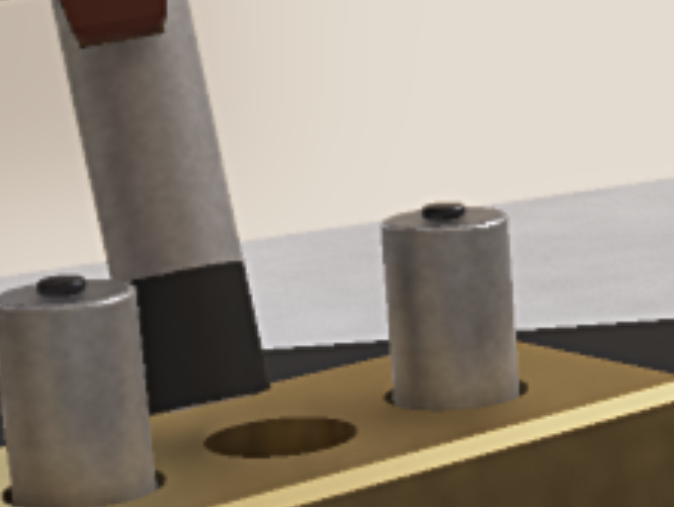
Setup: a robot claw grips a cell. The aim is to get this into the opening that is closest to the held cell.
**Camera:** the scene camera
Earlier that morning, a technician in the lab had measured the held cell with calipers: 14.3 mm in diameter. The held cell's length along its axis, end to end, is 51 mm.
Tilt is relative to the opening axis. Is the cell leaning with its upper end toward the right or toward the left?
Its upper end is leaning toward the left.
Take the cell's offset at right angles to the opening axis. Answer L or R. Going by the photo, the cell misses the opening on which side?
L
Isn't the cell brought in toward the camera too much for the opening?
No
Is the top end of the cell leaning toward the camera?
No
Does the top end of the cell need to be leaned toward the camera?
Yes
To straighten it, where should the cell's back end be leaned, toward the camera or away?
It should be leaned toward the camera.
